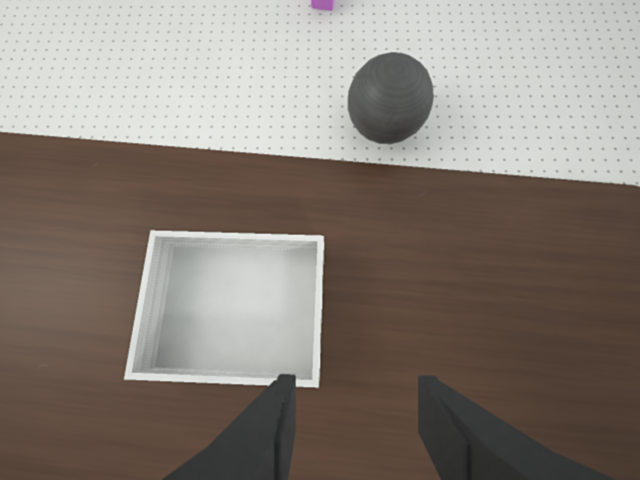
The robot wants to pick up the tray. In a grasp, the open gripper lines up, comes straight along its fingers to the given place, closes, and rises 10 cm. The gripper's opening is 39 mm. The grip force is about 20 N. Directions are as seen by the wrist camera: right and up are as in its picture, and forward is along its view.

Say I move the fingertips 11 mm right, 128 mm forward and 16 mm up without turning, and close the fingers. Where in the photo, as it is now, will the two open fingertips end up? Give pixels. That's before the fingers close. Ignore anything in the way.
(325, 291) and (379, 291)

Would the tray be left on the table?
Yes.

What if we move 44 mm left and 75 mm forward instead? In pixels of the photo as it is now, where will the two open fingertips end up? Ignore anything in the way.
(226, 335) and (297, 335)

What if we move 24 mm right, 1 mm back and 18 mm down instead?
(370, 461) and (494, 462)
